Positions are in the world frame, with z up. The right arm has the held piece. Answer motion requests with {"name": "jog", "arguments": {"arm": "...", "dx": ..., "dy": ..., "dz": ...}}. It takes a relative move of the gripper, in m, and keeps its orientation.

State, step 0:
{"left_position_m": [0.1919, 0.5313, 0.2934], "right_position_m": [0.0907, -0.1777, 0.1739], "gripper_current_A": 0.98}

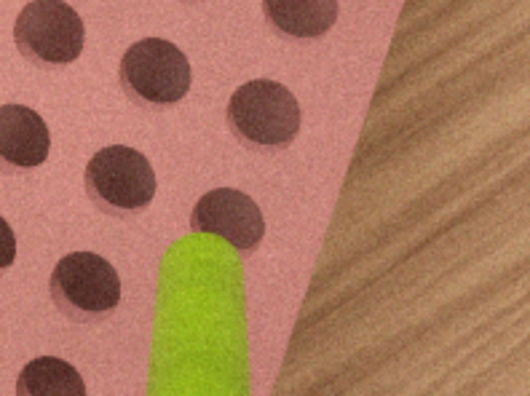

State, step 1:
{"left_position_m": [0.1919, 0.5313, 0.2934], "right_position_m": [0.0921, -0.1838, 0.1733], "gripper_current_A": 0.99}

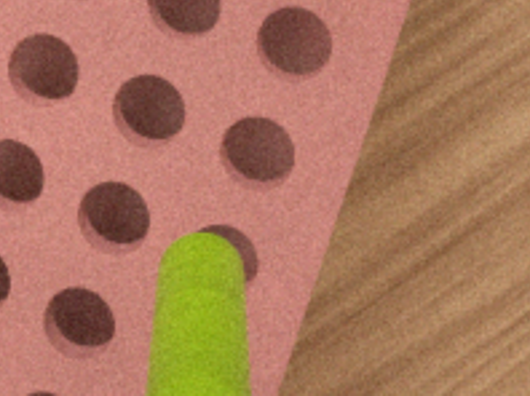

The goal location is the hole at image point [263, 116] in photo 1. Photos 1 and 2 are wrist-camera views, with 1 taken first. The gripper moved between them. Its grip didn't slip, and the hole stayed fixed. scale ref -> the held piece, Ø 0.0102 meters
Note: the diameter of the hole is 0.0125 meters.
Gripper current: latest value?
0.99 A
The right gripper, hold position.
{"name": "jog", "arguments": {"arm": "right", "dx": 0.0000, "dy": 0.0000, "dz": 0.0000}}
